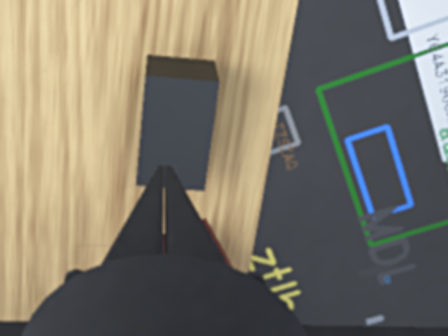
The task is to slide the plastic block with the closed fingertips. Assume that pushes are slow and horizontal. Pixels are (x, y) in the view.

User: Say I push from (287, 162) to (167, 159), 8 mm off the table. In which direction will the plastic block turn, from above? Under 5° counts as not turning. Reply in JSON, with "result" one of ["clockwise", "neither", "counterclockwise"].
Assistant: {"result": "clockwise"}

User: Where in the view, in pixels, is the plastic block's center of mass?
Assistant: (175, 122)

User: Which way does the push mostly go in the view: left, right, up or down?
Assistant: left
